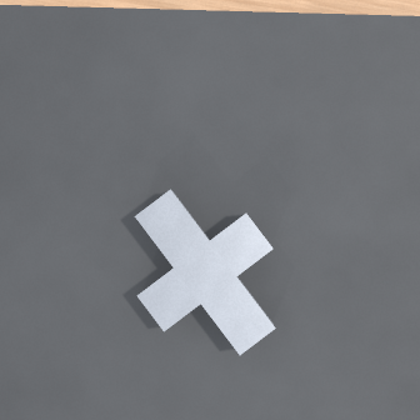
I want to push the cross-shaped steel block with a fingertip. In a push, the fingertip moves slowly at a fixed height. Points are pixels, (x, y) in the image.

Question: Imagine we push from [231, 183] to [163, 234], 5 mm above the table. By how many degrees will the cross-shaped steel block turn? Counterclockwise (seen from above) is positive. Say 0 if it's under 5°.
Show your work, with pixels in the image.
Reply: In the image, it goes mostly left.
The center of mass is at [205, 271].
The push's line passes above the center of mass.
Pushing left, above the center of mass, turns it counterclockwise.
Answer: 30
